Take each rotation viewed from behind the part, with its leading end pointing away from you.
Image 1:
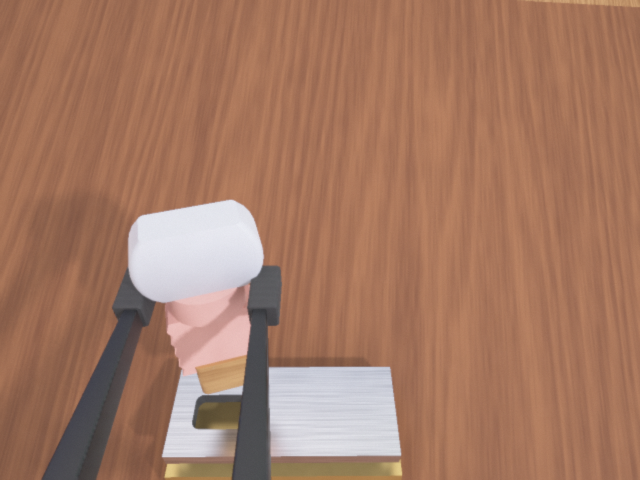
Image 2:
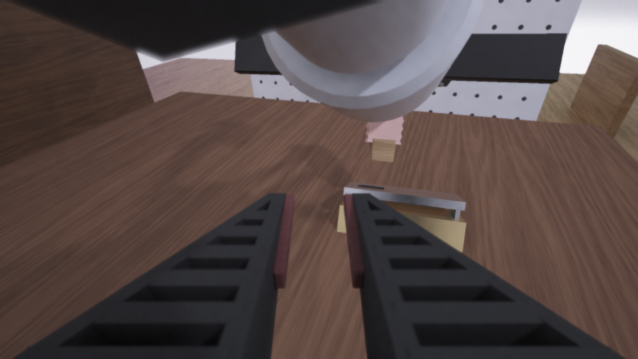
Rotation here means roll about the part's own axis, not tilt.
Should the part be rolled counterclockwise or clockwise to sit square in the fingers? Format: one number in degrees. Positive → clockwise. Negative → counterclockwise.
15.9
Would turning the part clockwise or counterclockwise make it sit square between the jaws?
Clockwise
